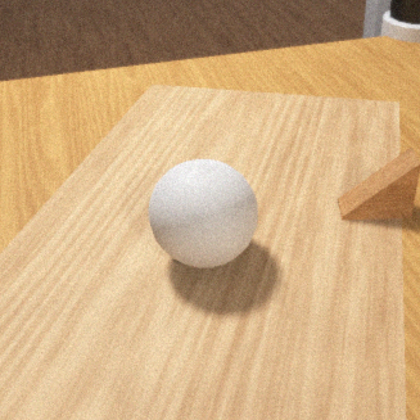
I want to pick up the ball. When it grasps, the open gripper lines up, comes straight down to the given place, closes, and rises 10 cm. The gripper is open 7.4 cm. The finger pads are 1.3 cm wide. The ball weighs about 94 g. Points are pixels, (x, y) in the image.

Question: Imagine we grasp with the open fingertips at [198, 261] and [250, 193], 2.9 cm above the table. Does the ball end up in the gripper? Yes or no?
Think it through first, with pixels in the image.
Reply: Way in: clear.
The fingers overlap it by 3.6 cm from their tips.
Width at the pads: 6.3 cm
Once gripped, the pads press on it about 20° from head-on.
Weight: about 94 g
Center of mass: [204, 213], 1.5 cm horizontally from the middle of where it's gripped
The pads can hold that.
Answer: Yes
